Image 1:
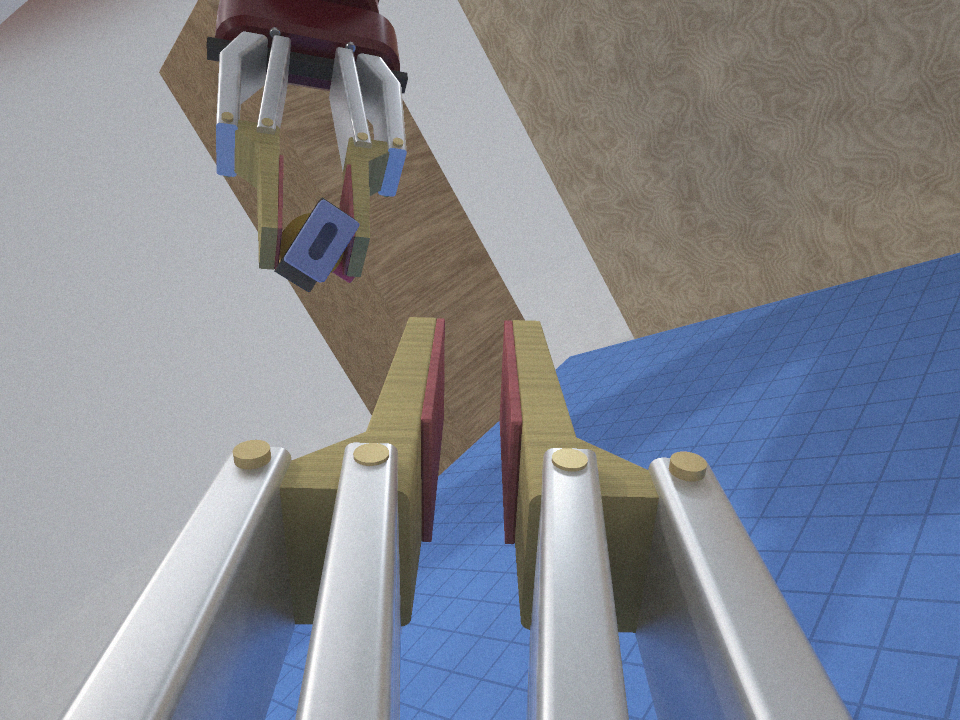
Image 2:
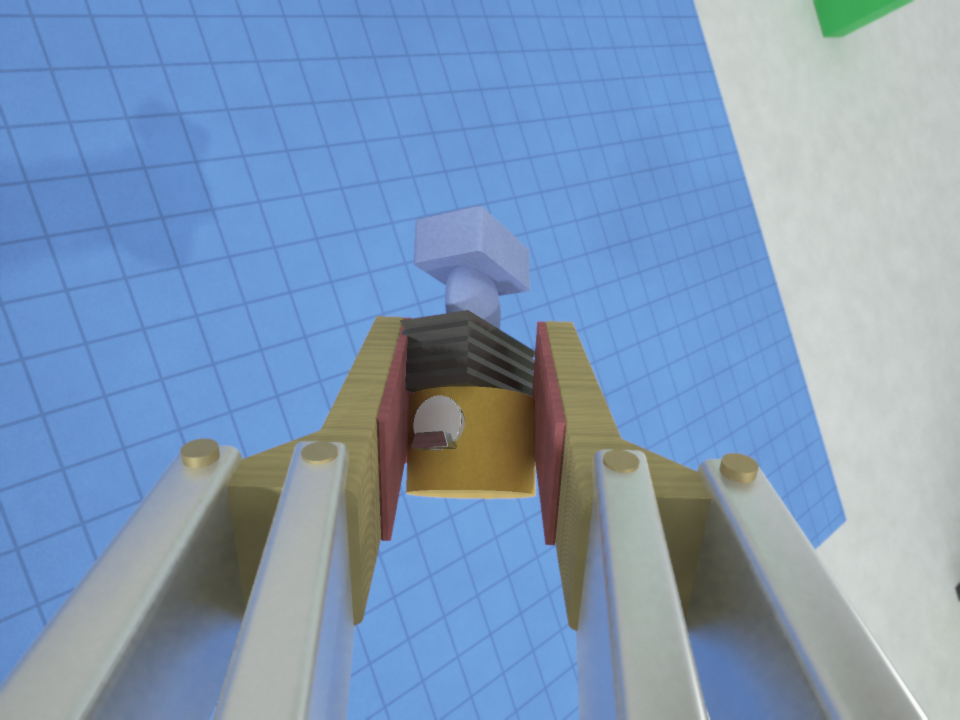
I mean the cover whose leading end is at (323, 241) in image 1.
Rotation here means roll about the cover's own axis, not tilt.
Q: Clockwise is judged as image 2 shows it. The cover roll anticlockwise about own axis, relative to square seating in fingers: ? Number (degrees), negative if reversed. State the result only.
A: 28
